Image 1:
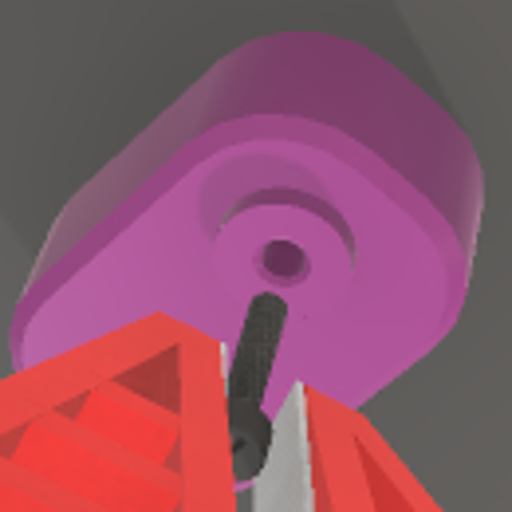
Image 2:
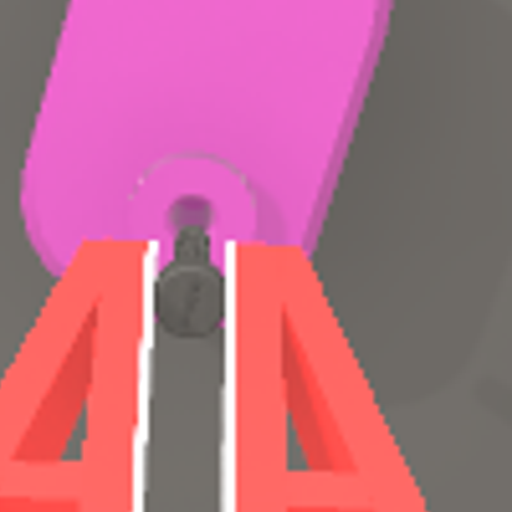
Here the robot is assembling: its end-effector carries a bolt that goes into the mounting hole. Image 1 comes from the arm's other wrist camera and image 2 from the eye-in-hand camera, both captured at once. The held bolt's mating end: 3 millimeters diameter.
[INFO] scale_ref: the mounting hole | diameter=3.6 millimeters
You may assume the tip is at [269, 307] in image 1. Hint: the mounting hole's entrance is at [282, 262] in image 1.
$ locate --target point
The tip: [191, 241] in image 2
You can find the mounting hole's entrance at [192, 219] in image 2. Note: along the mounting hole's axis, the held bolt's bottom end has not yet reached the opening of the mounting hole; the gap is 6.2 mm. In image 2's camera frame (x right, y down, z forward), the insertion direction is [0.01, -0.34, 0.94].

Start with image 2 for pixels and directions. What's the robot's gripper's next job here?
It's lined up and straight, so push it straight in.
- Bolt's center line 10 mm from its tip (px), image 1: [245, 386]
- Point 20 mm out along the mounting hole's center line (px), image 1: [235, 421]
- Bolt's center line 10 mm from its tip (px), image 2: [190, 274]
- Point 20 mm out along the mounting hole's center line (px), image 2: [190, 285]
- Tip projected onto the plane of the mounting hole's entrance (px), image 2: [192, 222]
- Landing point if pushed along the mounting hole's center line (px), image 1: [282, 260]
